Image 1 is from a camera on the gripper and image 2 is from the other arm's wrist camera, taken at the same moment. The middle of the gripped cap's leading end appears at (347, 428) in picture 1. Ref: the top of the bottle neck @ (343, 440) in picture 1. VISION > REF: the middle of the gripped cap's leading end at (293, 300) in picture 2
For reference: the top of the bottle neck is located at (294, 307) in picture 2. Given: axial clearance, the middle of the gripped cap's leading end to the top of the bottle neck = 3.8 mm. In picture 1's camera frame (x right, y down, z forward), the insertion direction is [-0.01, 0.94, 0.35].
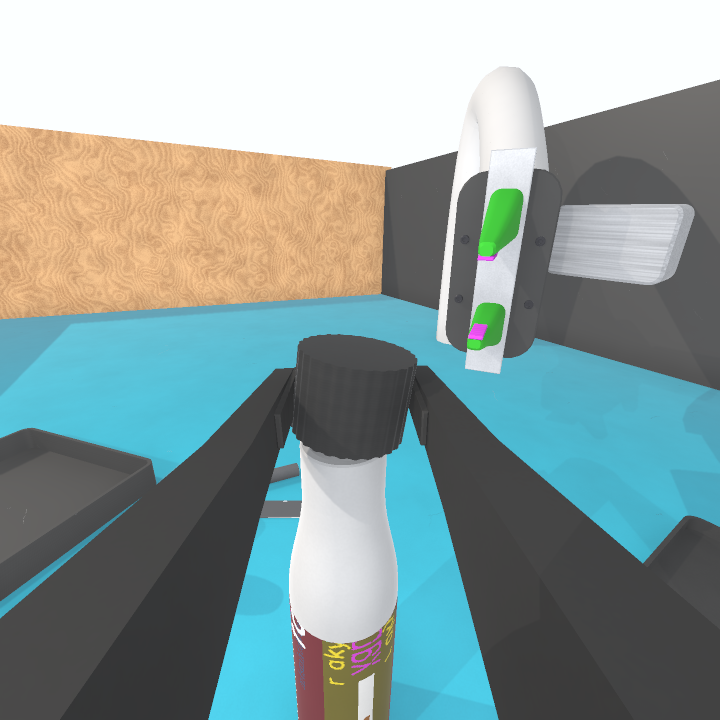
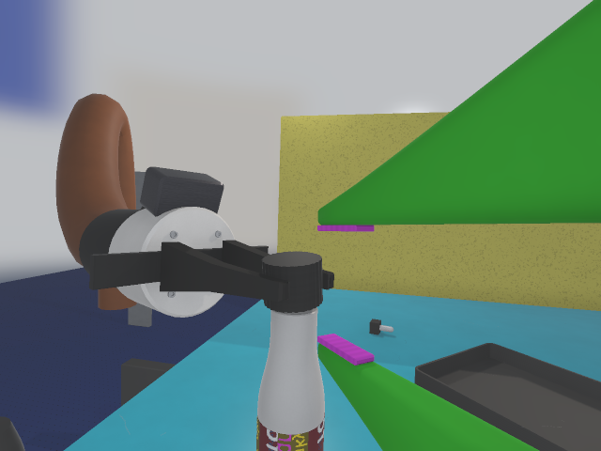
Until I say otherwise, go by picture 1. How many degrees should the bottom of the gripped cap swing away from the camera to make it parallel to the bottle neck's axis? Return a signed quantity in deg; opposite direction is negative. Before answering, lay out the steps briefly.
If it were straight, the gripped cap would be seen about 60° from end-on
It's seen about 62° from end-on
Its top leans 62 - 60 = 2° farther from the camera, so its bottom points closer to the camera
Answer: 2
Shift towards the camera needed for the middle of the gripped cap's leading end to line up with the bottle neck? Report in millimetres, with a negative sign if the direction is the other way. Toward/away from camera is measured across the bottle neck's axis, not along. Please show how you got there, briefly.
Picture 1: bottom at (347, 428), bottle neck at (343, 440)
Picture 2: bottom at (293, 300), bottle neck at (294, 307)
Let g be the gap along the axis, d the offset away from picture 1's camera, and s the offset to the right in picture 1
s ≈ 1.0 mm
In picture 1 it looks 3.2 mm out along the axis: 0.85 g + 0.52 d = 3.2
In picture 2 it looks -0.7 mm across the axis (right is positive): 0.78 d - 0.62 s = -0.7
Solving: g = 3.8 mm, d = -0.1 mm
Answer: -0.1
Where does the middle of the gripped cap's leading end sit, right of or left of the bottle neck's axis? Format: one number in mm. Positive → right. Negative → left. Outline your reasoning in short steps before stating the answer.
Bottom at (347, 428), bottle neck at (343, 440)
Gap along the axis ≈ 3.8 mm
Pushed straight on, it lands at (347, 440)
Its miss has a component of 3.6 px right
Scale that way ≈ 3.57 px/mm
Offset = 3.6 / 3.57 = 1.0 mm
Answer: 1.0
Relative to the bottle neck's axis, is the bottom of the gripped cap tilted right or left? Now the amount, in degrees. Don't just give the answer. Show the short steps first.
Bottom at (347, 428)
20 mm back along its center line: (356, 360)
If it were straight, that would be at (347, 359)
The difference has a component of 9.3 px right
At about 3.88 px/mm, that's 9.3 / 3.88 = 2.4 mm
Its top leans asin(2.4 / 20) = 7° that way, so its bottom points left
Answer: 7° left
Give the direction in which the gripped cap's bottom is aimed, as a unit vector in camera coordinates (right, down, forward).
[-0.13, 0.94, 0.32]
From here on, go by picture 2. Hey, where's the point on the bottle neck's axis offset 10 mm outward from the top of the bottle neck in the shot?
(295, 288)
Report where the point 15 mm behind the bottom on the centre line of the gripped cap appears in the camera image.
(292, 272)
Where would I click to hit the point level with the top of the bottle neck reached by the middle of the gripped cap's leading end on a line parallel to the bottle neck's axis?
(293, 307)
